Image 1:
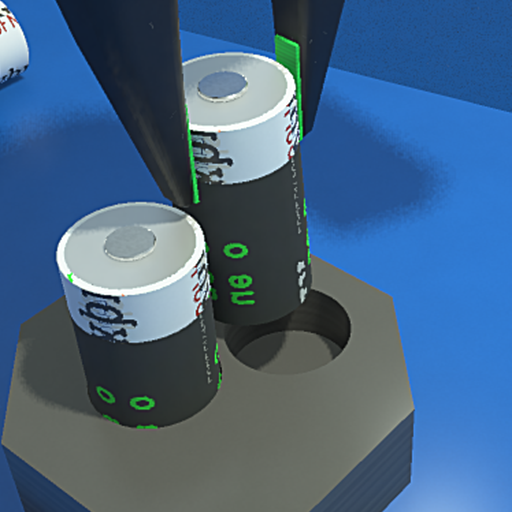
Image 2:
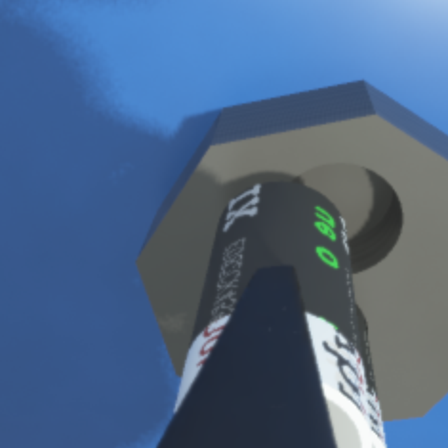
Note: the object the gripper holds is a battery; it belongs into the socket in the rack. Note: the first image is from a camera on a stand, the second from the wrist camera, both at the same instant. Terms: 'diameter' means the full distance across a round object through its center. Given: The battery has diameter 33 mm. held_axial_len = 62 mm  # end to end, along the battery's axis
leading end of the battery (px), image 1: [250, 283]
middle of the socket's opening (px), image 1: [287, 328]
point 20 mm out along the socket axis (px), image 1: [284, 272]
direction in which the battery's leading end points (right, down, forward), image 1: [0.03, 0.72, 0.69]
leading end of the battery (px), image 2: [281, 238]
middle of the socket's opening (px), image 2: [337, 222]
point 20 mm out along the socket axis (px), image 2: [343, 265]
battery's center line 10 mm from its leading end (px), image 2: [280, 261]
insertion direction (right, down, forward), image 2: [0.05, -0.41, 0.91]
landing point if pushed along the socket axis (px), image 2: [281, 224]
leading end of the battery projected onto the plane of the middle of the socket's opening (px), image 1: [252, 301]

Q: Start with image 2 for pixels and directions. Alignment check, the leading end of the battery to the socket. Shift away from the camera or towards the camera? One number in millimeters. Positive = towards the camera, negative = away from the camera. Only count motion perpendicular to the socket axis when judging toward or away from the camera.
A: 0.1

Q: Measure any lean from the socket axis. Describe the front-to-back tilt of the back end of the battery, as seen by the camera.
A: Leaning away from the camera

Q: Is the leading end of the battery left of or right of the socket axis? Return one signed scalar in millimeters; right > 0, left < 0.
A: -14.6

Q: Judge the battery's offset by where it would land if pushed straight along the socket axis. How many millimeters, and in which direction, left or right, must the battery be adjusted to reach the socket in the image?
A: 14.6 mm, right

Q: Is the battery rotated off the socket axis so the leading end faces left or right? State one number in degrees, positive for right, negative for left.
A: 1

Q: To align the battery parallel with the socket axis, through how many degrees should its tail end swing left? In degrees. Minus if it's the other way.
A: -1
